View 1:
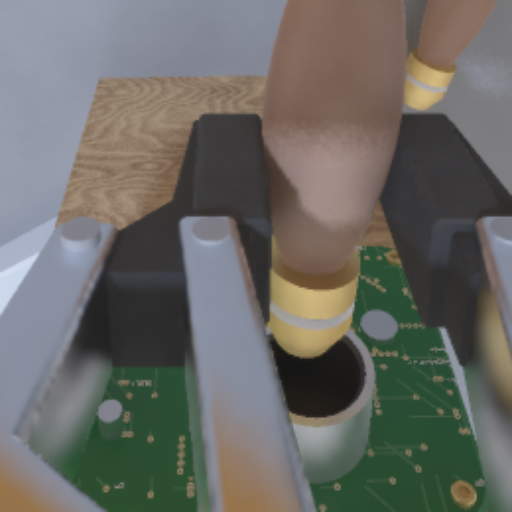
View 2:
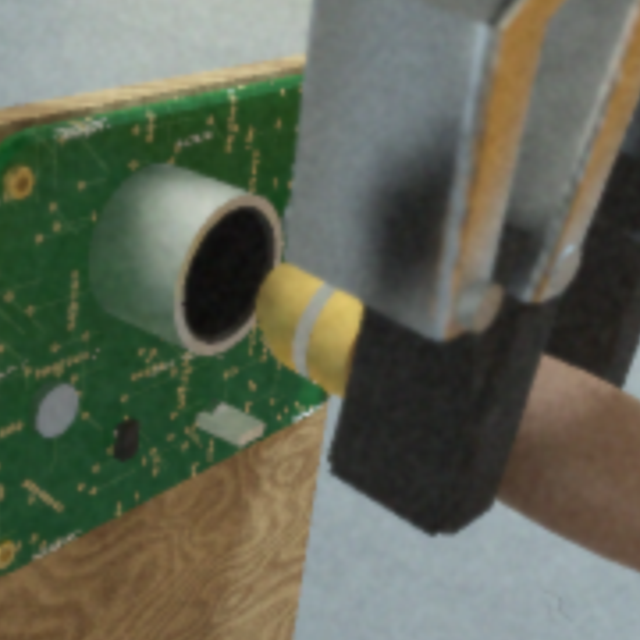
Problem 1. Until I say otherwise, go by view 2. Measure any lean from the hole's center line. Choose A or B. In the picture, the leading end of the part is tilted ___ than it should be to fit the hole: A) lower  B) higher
B
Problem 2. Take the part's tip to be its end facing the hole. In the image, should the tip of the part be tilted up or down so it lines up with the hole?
down
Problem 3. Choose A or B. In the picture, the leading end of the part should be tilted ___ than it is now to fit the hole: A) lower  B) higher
A
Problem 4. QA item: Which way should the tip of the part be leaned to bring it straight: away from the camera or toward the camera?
The tip should be leaned 2° toward the camera.
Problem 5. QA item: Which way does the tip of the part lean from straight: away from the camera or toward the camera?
The tip leans 2° away from the camera.
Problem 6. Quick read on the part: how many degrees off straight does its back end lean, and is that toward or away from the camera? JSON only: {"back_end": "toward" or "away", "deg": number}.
{"back_end": "toward", "deg": 2}
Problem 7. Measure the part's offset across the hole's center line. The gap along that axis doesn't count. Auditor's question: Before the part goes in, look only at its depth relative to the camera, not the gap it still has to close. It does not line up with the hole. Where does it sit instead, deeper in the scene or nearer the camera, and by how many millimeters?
Deeper in the scene, 1.6 mm
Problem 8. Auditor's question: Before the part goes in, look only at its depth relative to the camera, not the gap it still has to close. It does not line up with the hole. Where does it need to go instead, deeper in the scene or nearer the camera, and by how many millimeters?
Nearer the camera, 1.6 mm
